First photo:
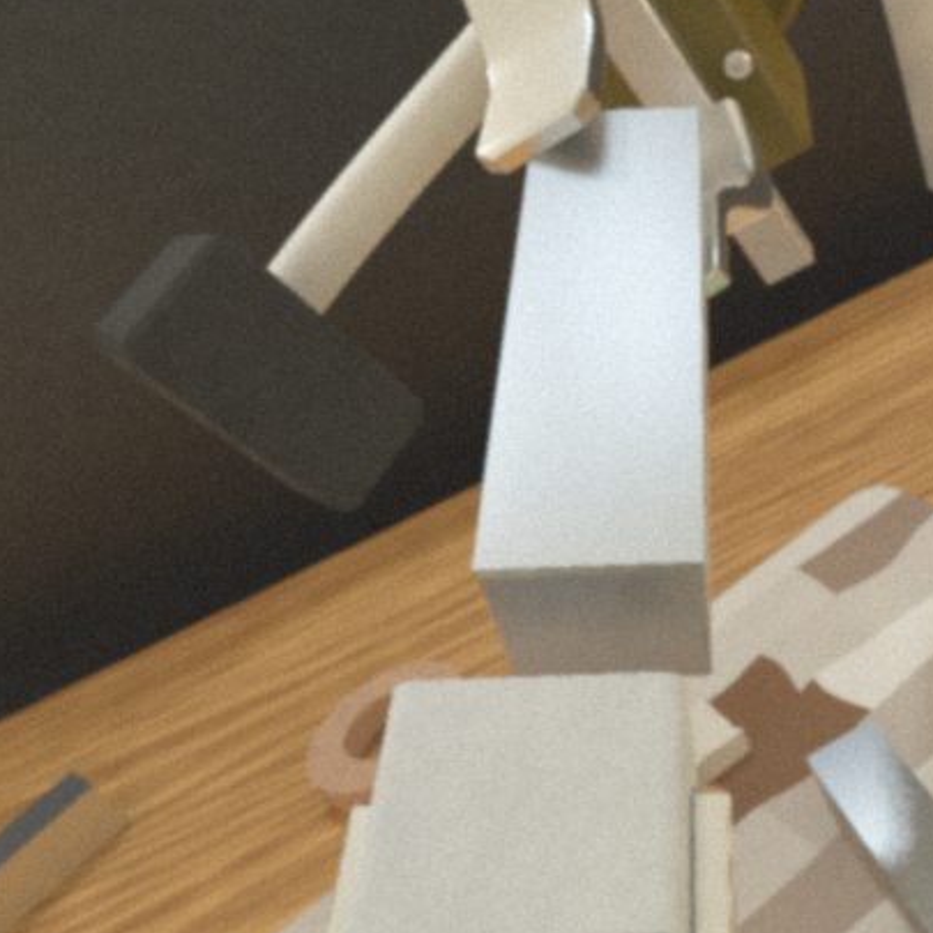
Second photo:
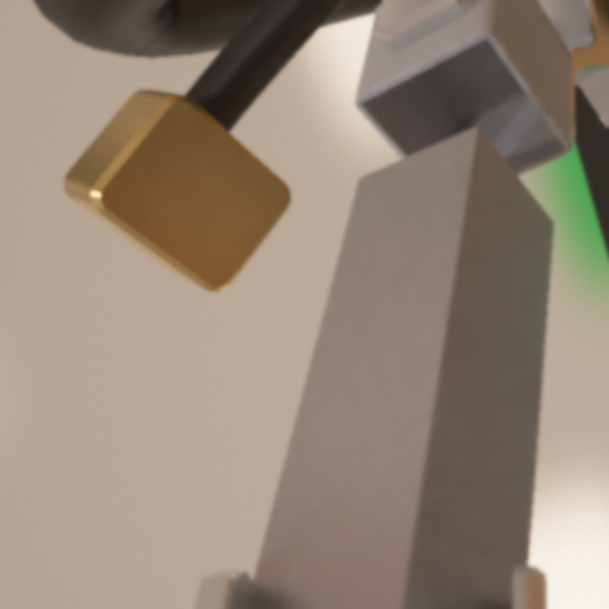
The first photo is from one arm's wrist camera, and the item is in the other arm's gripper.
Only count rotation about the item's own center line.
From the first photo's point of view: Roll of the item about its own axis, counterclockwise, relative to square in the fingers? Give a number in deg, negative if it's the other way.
-30
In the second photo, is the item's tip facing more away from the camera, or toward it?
away
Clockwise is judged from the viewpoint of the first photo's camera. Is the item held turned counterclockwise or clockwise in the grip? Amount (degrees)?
clockwise, 30°
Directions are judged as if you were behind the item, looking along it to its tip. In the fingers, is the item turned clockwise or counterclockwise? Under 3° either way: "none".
counterclockwise
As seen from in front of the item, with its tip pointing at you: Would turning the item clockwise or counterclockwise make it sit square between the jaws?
counterclockwise
